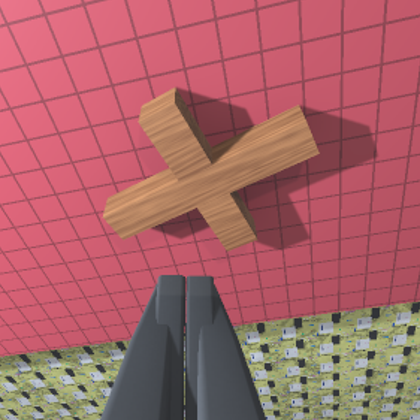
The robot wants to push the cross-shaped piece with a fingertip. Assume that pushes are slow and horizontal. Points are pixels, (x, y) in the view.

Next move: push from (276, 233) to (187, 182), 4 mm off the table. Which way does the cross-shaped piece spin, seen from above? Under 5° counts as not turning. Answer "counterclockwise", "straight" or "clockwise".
clockwise
